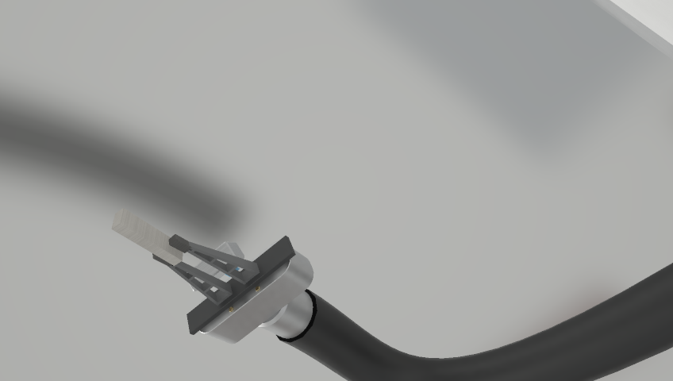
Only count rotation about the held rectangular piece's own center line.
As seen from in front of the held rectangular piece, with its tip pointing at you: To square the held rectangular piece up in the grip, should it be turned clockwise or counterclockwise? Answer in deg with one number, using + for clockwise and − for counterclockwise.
-11
